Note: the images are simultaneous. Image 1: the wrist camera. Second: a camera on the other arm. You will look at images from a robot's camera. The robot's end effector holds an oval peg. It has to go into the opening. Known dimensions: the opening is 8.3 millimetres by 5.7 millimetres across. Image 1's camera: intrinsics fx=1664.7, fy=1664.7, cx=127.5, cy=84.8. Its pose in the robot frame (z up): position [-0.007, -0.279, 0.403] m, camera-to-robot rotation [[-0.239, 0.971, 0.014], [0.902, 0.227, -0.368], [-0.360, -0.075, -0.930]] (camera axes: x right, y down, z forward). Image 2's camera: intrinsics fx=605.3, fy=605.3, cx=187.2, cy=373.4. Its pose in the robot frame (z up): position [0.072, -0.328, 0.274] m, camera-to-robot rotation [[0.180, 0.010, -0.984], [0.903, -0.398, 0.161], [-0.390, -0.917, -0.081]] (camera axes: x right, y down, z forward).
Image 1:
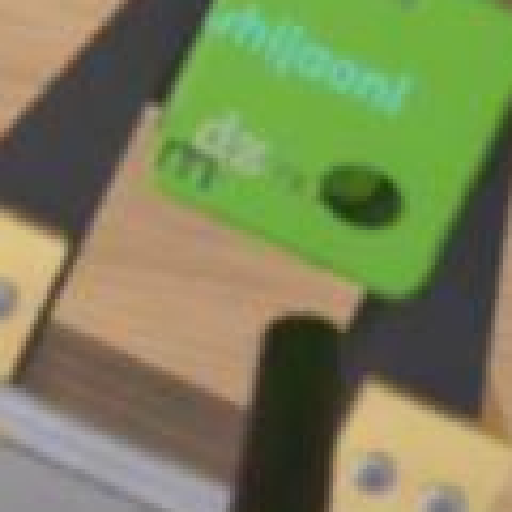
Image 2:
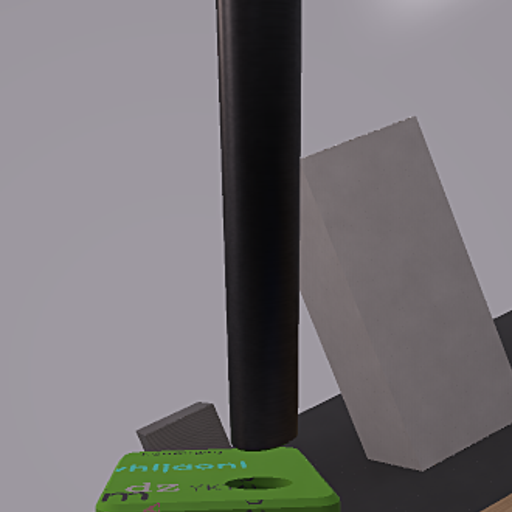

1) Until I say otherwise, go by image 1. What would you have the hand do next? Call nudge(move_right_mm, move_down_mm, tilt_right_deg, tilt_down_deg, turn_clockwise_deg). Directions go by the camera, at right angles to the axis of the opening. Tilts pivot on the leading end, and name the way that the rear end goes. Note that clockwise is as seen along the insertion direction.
nudge(5.8, -11.2, 7, -13, 25)
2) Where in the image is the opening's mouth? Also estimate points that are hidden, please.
(362, 197)
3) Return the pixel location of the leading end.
(303, 335)
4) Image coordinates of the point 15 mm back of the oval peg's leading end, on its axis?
(292, 419)
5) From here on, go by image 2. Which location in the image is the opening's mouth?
(258, 483)
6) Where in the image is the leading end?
(264, 440)
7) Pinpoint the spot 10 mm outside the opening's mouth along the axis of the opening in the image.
(256, 402)
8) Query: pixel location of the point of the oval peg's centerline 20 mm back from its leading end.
(262, 240)
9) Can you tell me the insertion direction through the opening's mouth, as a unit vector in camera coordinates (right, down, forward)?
[0.03, 1.00, 0.08]
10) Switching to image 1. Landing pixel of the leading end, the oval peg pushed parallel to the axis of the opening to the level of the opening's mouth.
(298, 316)
